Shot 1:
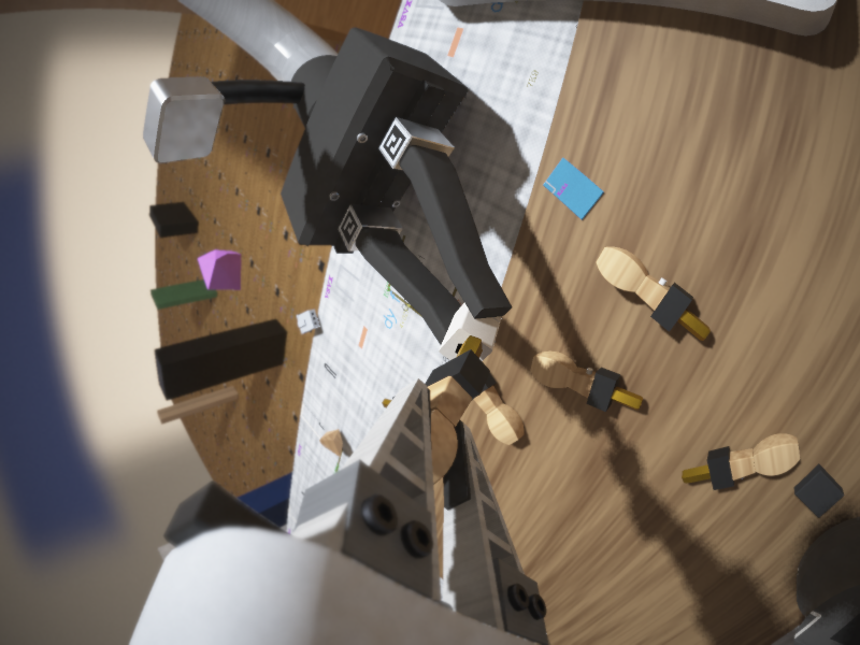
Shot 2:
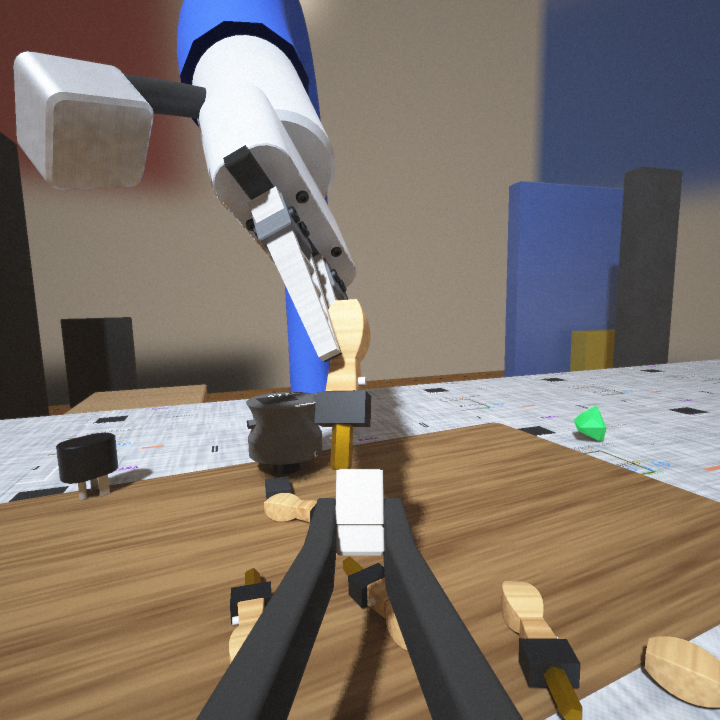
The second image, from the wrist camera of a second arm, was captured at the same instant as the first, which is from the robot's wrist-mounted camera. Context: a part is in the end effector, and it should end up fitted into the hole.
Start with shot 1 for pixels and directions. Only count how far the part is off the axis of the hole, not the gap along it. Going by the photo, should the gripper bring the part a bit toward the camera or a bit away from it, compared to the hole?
A bit away from the camera, 6 mm.

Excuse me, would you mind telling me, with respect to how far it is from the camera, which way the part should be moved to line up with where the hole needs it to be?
Farther from the camera

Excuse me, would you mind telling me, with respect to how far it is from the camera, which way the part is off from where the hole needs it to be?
Too near the camera

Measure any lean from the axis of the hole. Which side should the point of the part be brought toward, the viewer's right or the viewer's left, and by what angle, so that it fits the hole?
The viewer's left, 5°

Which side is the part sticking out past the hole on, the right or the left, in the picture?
right

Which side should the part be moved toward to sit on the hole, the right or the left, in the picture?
left

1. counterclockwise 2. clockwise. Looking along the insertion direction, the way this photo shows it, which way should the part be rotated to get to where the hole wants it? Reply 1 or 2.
1

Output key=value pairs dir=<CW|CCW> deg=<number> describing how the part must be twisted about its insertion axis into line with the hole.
dir=CCW deg=13

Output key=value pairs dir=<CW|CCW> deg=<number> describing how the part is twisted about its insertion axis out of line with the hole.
dir=CW deg=13
